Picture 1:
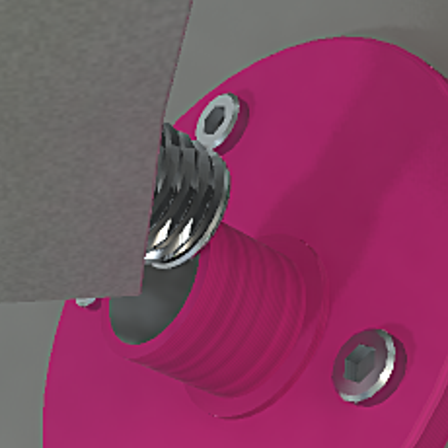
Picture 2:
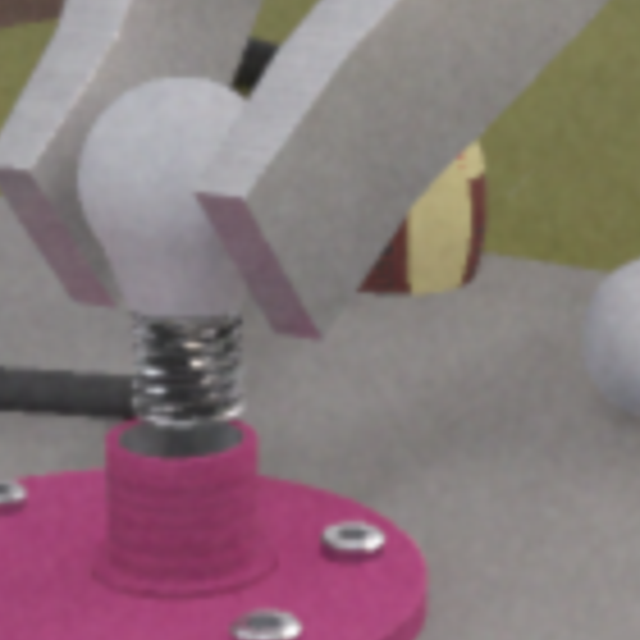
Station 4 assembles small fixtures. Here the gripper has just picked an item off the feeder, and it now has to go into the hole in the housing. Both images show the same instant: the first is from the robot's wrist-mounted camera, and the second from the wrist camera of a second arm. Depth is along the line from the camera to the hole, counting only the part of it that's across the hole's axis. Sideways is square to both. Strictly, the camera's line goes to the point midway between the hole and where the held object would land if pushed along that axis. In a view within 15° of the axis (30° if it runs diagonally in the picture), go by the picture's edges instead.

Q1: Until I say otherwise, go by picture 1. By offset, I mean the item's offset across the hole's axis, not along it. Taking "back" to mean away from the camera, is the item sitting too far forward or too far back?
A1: too far forward
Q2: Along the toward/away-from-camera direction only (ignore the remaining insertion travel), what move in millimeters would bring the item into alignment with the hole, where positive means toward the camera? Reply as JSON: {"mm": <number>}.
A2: {"mm": -1}
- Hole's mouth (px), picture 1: x=152, y=280
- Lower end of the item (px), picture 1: x=188, y=213
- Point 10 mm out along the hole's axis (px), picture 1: x=70, y=242
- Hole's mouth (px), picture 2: x=181, y=437
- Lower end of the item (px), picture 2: x=189, y=412
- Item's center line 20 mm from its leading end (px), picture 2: x=183, y=229
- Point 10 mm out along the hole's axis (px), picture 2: x=179, y=345
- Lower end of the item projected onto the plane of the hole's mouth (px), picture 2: x=189, y=415
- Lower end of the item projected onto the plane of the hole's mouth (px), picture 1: x=190, y=214
